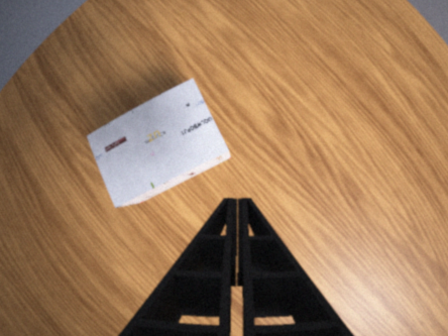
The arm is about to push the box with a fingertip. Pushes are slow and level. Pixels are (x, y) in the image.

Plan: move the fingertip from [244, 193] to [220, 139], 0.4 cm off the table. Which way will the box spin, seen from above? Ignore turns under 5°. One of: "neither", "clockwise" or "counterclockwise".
counterclockwise
